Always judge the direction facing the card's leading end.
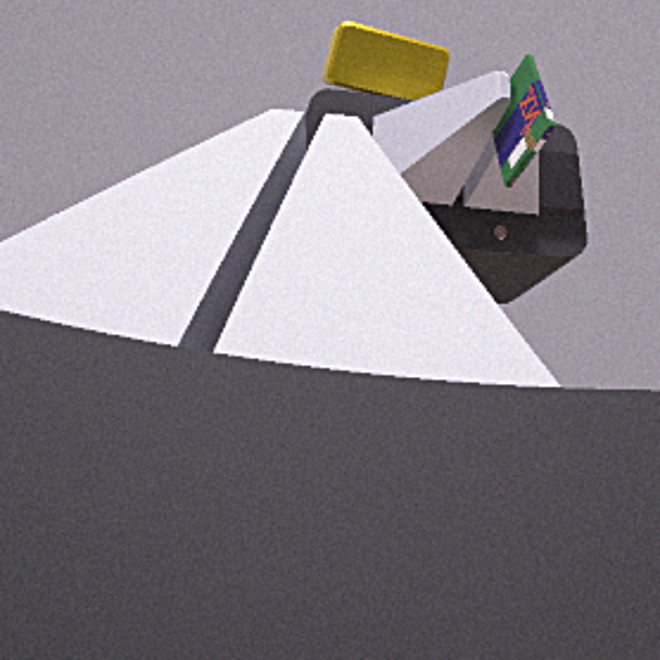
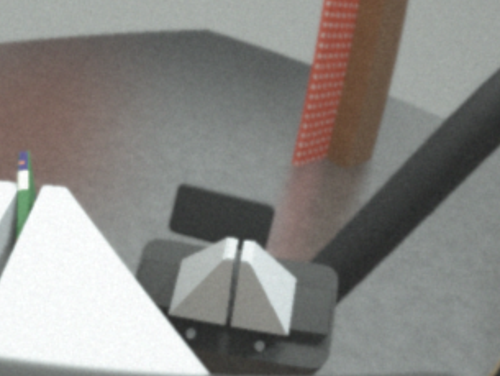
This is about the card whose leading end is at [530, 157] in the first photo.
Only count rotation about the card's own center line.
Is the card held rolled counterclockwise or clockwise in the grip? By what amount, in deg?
Clockwise, 10°
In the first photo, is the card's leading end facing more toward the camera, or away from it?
Toward
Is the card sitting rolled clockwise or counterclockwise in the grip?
Clockwise
